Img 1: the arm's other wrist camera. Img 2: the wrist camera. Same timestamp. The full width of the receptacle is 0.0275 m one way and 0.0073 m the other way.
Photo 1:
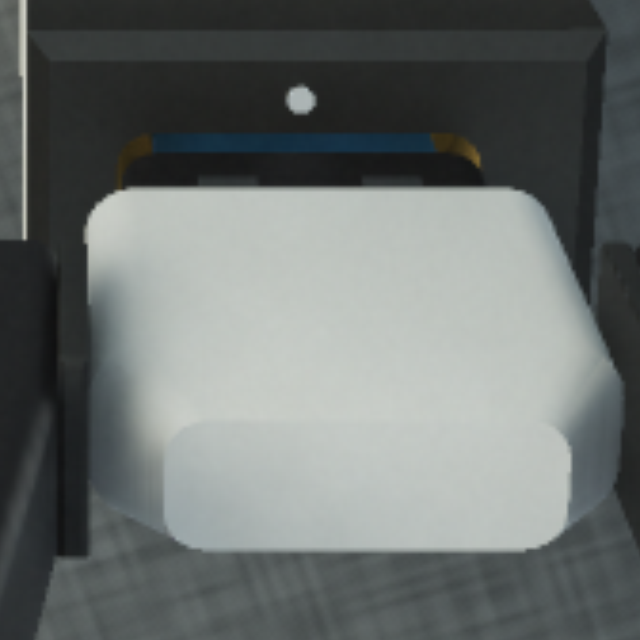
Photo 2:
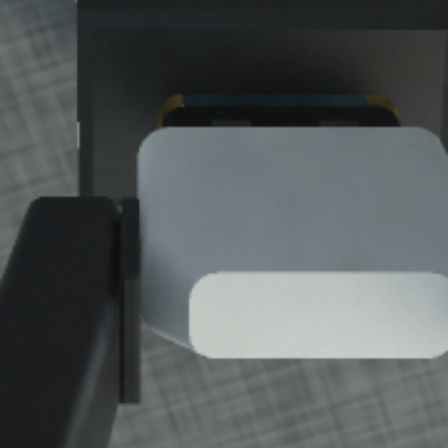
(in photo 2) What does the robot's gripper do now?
It's lined up and straight, so slide it straight in.
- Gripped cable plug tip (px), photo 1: (301, 193)
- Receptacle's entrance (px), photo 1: (298, 178)
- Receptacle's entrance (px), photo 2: (277, 123)
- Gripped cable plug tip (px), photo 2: (280, 132)
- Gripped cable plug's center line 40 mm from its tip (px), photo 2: (322, 312)
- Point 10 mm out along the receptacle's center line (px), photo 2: (286, 159)
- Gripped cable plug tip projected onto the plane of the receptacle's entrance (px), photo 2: (278, 123)
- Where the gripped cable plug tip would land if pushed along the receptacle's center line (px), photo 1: (298, 178)
